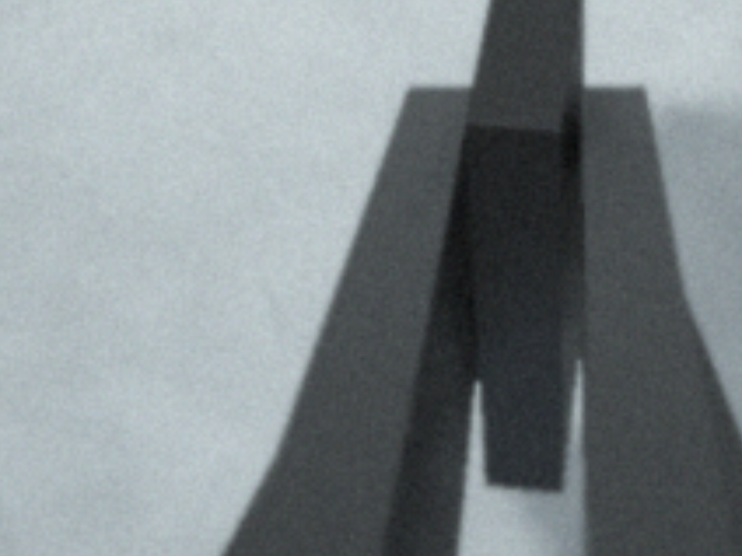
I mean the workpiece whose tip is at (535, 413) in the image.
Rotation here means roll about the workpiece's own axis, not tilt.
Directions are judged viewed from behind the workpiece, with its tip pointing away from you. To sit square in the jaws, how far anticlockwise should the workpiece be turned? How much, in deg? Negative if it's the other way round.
6
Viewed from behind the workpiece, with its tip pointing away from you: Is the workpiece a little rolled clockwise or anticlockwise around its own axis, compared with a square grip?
Clockwise
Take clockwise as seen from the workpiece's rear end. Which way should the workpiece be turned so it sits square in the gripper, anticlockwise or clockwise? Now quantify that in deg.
Anticlockwise, 6 degrees
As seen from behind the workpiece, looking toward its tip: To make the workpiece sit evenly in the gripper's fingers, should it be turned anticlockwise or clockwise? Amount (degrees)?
Anticlockwise, 6 degrees
